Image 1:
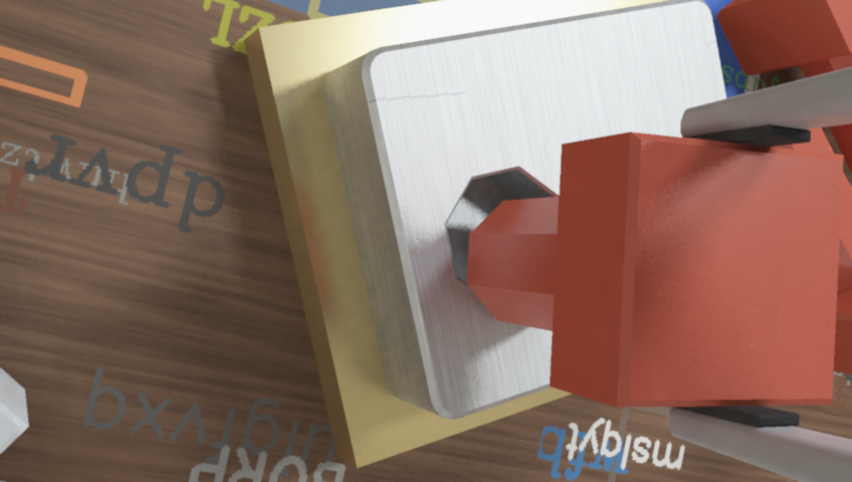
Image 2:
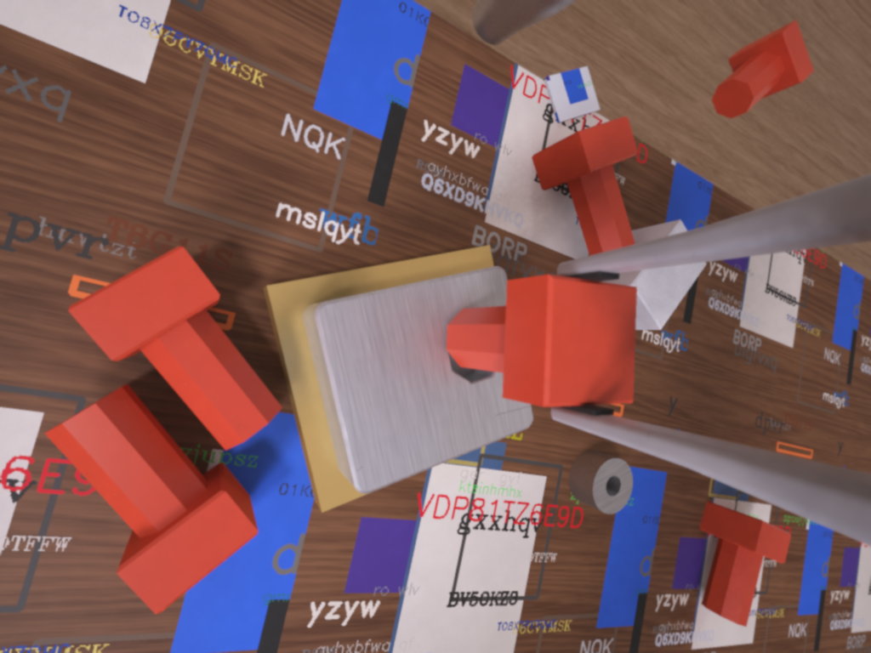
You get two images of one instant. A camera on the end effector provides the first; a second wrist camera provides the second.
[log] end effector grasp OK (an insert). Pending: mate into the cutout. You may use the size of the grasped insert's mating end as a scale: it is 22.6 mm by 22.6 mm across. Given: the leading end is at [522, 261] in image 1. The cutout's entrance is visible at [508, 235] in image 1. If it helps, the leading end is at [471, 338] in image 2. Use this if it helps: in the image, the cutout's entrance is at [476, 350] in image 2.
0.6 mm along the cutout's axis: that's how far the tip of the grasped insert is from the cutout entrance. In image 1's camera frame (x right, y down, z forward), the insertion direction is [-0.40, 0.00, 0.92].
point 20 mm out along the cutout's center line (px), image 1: [565, 235]
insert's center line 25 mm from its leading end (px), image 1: [591, 265]
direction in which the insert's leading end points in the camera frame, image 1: [-0.36, -0.01, 0.93]
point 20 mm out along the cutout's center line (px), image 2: [505, 353]
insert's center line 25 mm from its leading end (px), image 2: [511, 339]
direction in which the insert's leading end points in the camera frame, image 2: [-0.48, 0.00, 0.88]
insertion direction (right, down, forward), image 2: [-0.44, 0.00, 0.90]
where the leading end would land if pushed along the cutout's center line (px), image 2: [470, 338]
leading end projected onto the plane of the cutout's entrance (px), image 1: [520, 261]

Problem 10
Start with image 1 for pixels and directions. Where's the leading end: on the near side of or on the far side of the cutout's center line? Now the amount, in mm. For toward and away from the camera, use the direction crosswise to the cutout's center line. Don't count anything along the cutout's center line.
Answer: 2.7 mm to the far side

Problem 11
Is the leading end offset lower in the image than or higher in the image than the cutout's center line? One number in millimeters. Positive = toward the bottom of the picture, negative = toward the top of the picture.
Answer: +4.8

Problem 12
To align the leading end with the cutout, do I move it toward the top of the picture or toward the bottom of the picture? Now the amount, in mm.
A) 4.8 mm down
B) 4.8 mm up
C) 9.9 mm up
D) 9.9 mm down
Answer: B

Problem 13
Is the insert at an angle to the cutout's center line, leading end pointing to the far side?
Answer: yes

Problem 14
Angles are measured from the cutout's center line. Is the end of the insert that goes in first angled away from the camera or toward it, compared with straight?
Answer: away

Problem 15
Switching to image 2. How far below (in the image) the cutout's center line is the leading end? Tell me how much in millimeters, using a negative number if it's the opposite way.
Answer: -4.7

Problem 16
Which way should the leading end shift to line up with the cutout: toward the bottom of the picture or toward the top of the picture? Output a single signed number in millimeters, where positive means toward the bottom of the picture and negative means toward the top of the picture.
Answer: +4.7

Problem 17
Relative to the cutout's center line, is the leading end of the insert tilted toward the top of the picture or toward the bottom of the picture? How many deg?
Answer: 0°

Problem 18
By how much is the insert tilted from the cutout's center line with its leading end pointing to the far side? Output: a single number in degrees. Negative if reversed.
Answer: -2
